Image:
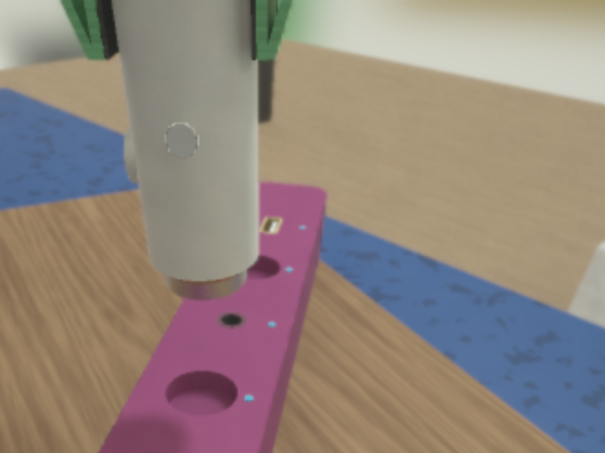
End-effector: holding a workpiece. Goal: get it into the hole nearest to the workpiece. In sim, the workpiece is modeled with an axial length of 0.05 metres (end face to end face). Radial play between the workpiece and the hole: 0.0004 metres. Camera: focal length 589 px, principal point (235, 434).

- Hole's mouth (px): (201, 392)
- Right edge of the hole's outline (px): (237, 391)
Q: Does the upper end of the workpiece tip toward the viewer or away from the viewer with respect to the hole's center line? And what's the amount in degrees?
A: Toward, 1 degree
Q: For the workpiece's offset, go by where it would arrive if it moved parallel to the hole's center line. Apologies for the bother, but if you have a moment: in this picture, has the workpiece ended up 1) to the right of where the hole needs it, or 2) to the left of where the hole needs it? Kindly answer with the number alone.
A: 1
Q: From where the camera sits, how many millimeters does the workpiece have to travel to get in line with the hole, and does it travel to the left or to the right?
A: 1 mm, to the left
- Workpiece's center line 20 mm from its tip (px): (198, 179)
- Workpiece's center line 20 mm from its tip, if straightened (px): (204, 178)
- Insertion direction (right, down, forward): [-0.02, 0.74, 0.68]
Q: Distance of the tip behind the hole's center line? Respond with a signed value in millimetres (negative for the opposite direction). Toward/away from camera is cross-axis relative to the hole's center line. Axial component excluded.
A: -2
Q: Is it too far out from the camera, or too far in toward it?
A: Too far in toward the camera, 2 mm.
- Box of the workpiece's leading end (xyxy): [167, 261, 244, 300]
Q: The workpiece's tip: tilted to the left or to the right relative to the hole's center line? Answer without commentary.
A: Right
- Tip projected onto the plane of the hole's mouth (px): (207, 396)
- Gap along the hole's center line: 30 mm
